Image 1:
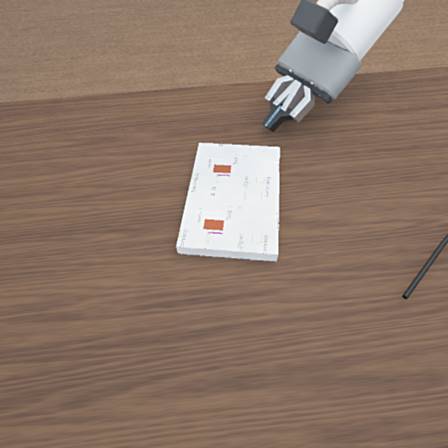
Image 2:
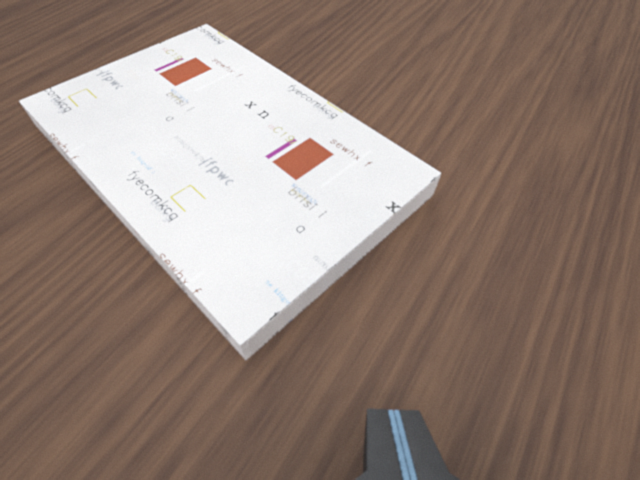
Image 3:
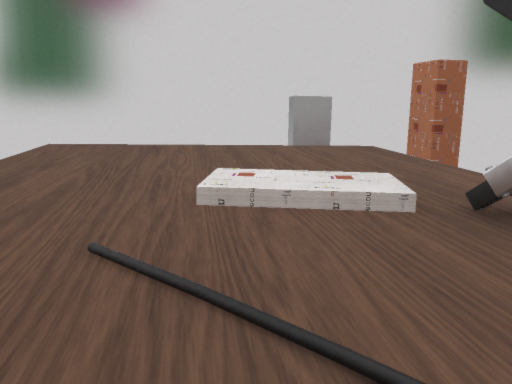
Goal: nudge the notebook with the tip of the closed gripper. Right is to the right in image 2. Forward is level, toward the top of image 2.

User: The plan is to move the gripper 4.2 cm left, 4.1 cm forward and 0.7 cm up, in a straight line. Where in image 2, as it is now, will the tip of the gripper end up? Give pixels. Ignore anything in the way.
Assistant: (237, 273)

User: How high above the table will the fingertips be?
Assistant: 1.3 cm

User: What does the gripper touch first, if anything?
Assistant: The notebook

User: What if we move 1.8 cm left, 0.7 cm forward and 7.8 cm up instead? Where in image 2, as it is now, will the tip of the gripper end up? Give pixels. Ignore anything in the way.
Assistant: (338, 212)

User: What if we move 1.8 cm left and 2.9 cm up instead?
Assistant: (325, 402)
